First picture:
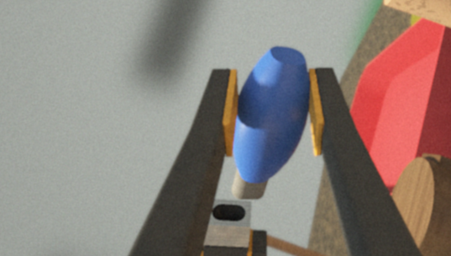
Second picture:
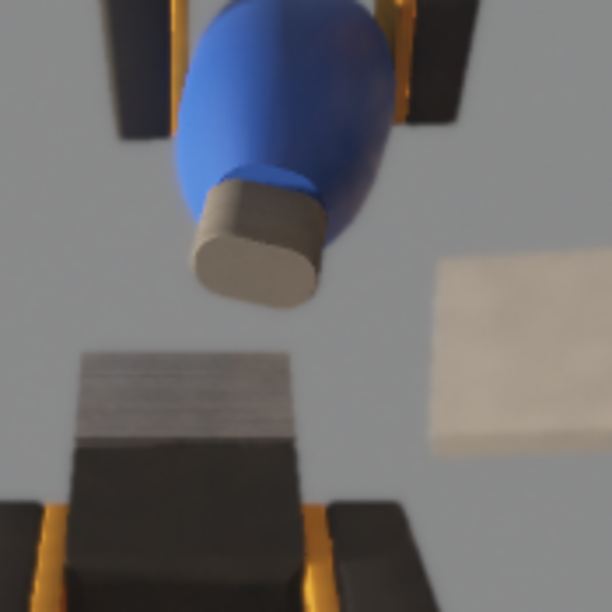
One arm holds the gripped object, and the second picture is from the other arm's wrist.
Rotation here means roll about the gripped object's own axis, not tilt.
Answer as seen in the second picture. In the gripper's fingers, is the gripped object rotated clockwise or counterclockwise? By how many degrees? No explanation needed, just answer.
clockwise, 10.9°
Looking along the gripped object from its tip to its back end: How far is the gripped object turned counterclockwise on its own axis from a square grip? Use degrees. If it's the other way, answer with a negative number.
-10.9
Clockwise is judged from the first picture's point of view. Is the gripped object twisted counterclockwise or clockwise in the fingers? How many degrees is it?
counterclockwise, 10.9°
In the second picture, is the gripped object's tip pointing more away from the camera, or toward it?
toward
